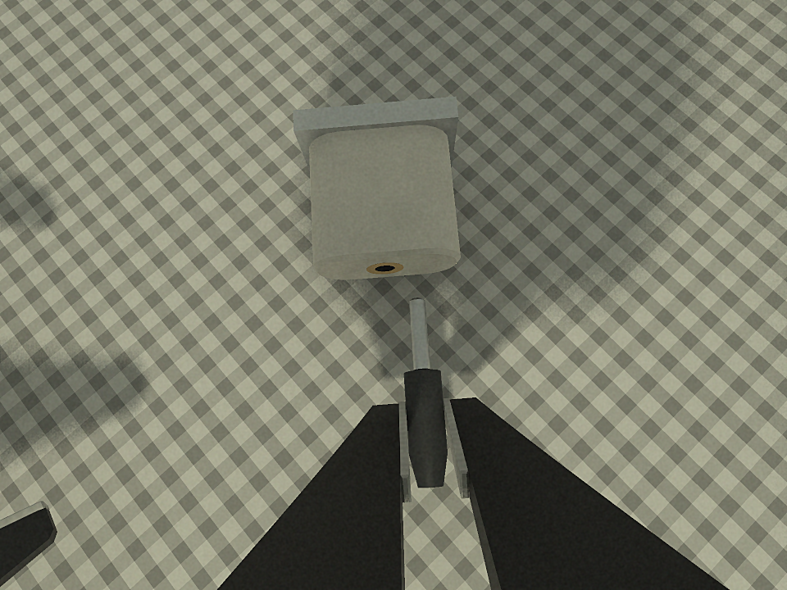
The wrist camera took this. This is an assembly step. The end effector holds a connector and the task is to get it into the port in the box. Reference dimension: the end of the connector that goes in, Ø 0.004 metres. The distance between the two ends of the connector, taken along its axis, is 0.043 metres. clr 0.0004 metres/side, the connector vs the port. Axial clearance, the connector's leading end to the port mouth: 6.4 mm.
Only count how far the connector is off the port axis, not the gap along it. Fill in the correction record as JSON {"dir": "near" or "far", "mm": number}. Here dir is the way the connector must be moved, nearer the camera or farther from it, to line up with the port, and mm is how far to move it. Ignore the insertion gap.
{"dir": "near", "mm": 6.8}

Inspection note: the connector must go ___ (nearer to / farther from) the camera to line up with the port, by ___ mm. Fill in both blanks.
Nearer to, 6.8 mm

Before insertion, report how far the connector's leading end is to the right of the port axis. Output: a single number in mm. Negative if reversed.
7.1

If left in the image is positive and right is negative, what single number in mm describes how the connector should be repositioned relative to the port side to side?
+7.1 mm
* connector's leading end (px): [416, 299]
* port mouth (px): [385, 268]
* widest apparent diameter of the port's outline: 20 px
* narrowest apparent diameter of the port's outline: 6 px
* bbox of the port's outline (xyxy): [375, 265, 394, 271]
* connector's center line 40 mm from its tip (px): [429, 470]
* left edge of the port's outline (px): [375, 269]
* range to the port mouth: 12.6 cm
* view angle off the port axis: 72.5°
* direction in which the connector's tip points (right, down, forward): [-0.06, -0.96, 0.29]
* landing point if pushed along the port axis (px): [414, 274]
